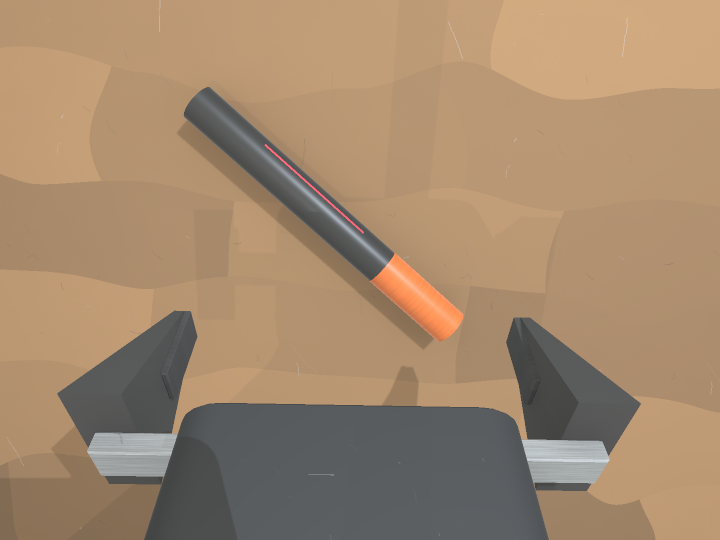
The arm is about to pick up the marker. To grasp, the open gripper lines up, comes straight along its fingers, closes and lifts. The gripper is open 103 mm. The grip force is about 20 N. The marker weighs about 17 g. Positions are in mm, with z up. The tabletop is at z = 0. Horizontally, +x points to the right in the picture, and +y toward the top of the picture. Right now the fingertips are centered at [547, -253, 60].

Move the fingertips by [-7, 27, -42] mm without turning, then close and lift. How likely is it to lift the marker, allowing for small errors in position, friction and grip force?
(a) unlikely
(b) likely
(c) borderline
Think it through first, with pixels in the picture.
Open fingertips: [206, 230] and [463, 235]
Their height above the table: 18 mm
Way in: clear.
The fingers overlap it by 1 mm from their tips.
They meet a corner or a slope.
That's too steep for friction to hold.
Answer: a

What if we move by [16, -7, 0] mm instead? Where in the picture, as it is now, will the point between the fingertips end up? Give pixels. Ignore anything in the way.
[401, 347]

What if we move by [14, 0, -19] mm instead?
[390, 312]

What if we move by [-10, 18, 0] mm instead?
[321, 273]

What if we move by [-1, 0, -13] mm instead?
[350, 316]

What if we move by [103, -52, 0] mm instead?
[652, 470]

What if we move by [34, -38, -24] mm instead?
[440, 403]

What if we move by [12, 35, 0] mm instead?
[391, 219]

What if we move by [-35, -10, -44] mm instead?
[269, 321]
